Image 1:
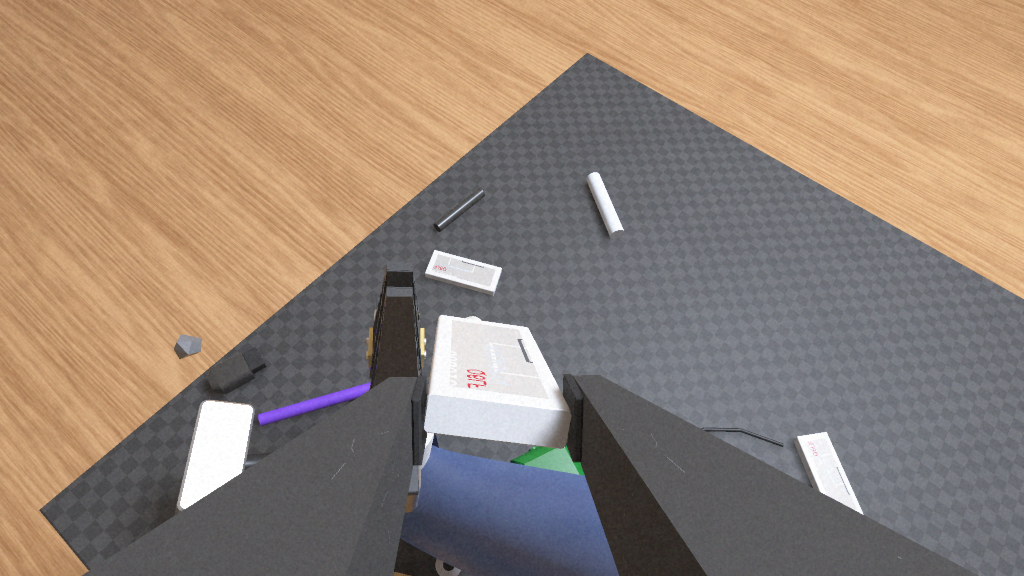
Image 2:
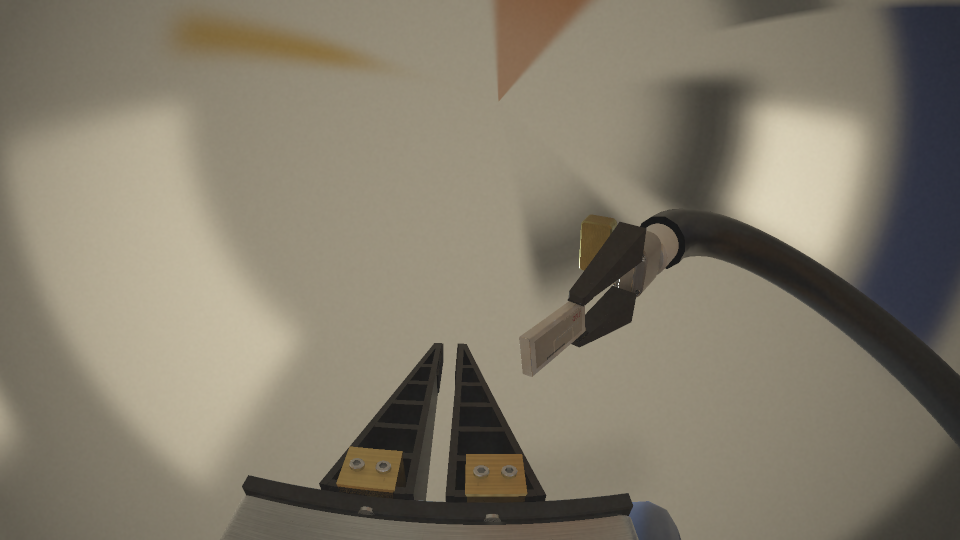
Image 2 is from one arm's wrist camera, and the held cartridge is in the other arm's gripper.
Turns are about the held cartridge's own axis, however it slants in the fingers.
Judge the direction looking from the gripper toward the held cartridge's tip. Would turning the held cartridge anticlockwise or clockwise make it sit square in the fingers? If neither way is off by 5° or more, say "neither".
anticlockwise
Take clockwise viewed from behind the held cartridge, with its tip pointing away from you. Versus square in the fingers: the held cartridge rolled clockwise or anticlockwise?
clockwise
